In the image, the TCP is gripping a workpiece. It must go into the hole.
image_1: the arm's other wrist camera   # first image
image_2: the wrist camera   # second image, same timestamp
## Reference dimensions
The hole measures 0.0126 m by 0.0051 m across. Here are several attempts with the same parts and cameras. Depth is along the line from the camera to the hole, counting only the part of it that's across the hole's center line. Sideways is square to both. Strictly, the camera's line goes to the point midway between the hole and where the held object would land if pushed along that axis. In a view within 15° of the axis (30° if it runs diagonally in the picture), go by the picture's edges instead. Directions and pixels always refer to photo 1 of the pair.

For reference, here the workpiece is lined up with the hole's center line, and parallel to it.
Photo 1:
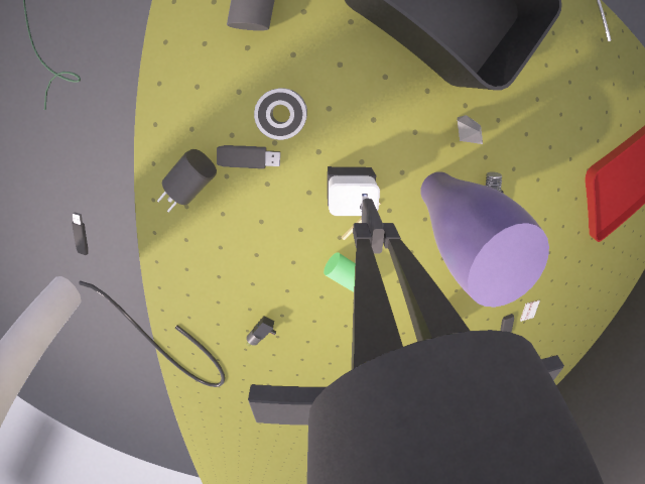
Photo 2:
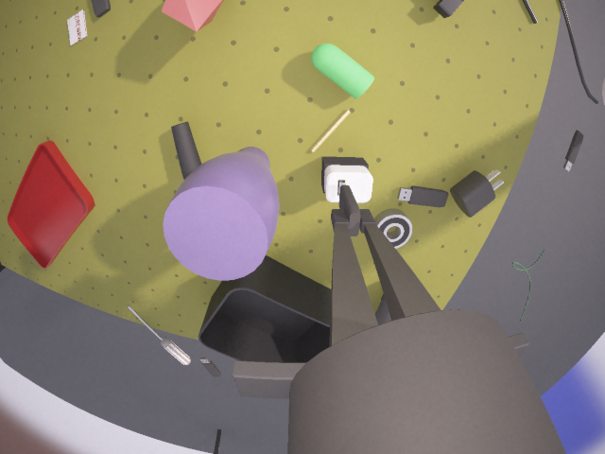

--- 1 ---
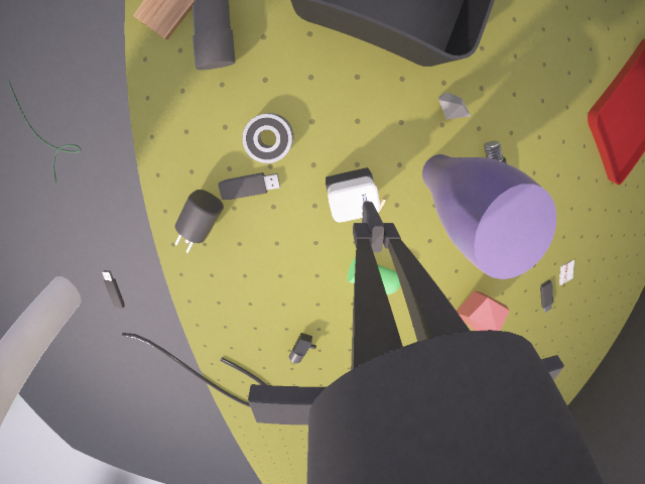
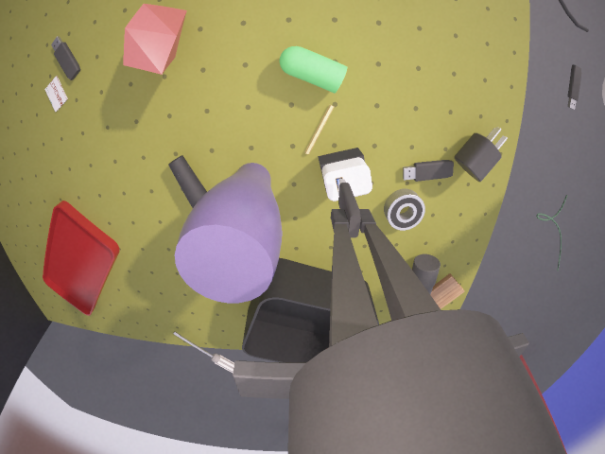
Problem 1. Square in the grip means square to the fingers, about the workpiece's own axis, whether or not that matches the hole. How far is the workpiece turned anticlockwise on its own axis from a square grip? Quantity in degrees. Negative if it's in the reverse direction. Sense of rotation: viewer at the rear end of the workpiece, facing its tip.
0
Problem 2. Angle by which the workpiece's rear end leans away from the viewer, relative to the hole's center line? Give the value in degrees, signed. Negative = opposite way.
-2
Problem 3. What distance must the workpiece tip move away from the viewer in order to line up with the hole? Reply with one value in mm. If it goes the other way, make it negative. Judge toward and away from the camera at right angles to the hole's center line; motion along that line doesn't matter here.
-2
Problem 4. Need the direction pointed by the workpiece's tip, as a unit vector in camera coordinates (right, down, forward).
[0.02, -0.40, 0.92]

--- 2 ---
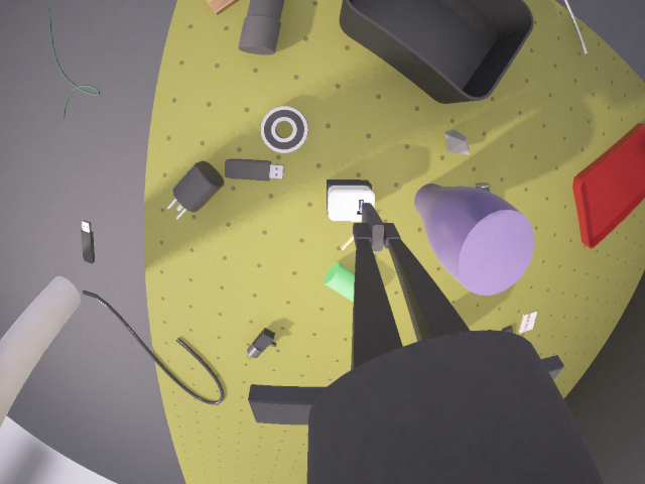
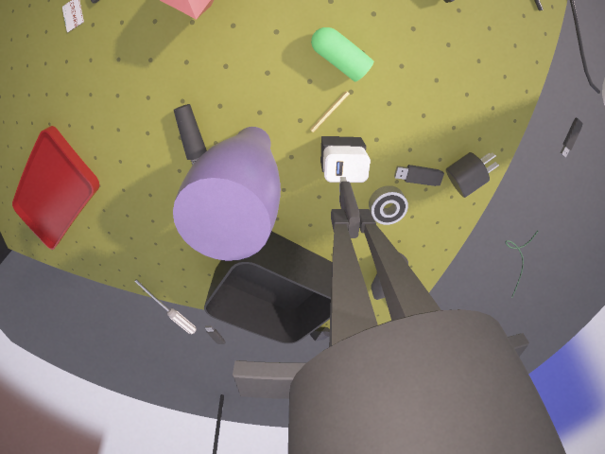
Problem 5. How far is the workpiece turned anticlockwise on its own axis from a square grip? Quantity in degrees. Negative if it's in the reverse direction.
2
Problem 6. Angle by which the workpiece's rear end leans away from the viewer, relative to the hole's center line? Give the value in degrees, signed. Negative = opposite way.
0
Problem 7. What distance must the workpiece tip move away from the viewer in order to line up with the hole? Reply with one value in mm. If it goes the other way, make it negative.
3
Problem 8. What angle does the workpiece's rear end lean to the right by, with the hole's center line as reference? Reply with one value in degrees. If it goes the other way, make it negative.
0
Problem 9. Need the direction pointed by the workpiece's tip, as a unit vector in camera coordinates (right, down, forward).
[0.00, -0.36, 0.93]

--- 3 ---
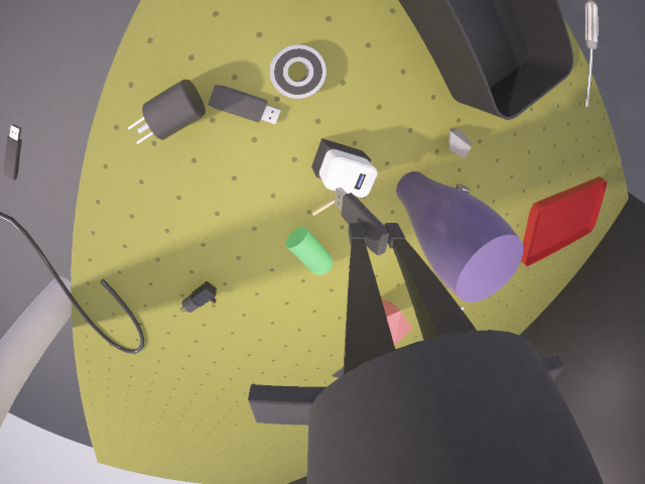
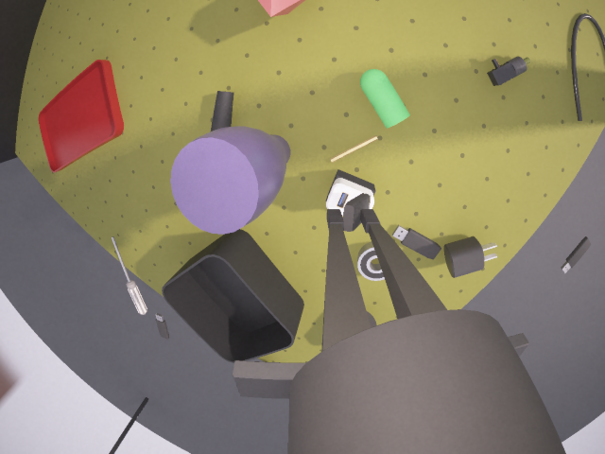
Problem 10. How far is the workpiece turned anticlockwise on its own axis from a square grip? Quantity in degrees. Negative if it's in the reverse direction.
-3
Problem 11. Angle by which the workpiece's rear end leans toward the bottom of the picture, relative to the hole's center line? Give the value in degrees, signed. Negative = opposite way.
8
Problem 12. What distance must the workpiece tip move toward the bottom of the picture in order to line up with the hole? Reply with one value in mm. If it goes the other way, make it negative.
-3
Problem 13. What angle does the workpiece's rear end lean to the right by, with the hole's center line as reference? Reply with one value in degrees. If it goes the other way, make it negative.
15
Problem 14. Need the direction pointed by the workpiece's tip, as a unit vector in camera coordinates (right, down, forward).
[-0.43, -0.60, 0.67]

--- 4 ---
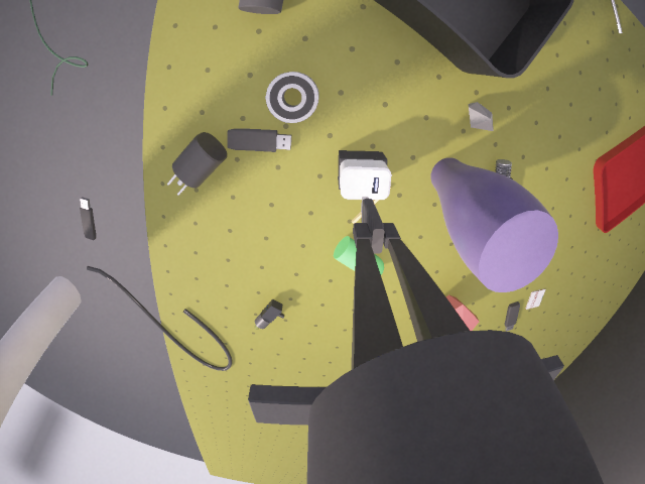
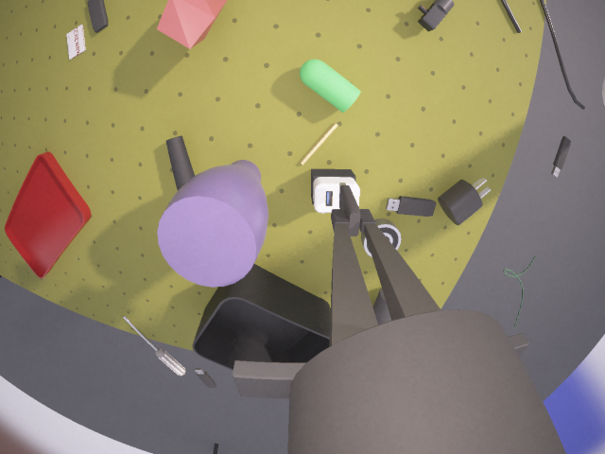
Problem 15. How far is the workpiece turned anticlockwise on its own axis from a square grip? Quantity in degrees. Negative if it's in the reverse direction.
0
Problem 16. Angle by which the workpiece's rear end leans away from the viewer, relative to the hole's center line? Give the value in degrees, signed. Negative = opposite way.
-2
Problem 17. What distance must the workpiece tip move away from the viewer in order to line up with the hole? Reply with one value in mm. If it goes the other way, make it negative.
-7
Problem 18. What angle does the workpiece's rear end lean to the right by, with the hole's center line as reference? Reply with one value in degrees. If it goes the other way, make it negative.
2
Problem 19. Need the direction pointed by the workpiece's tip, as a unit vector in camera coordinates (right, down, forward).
[0.00, -0.47, 0.88]

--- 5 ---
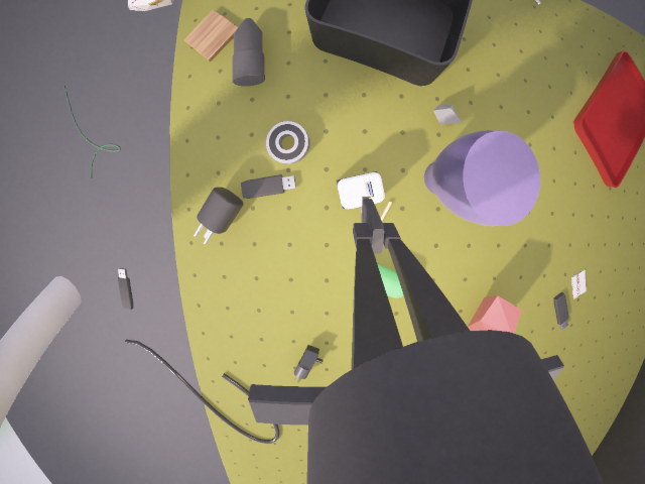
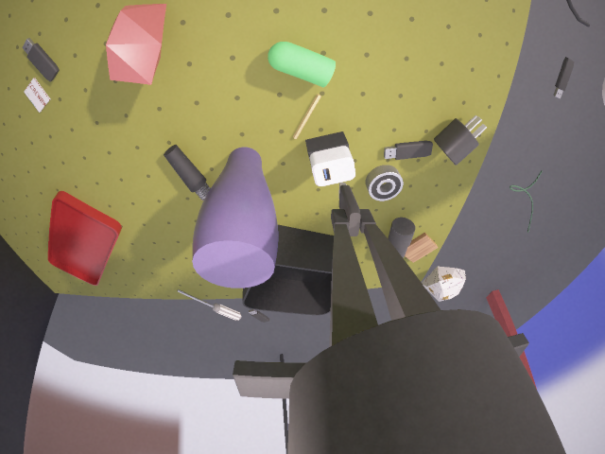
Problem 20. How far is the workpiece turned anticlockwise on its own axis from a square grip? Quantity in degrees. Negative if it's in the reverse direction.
0
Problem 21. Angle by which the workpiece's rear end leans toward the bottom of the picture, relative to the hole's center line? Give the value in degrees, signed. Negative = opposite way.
18
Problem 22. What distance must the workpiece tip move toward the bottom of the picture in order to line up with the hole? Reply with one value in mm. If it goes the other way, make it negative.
-9
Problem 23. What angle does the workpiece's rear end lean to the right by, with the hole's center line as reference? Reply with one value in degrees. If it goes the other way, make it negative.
4
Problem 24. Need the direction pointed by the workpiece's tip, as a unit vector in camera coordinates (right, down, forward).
[0.00, -0.47, 0.88]
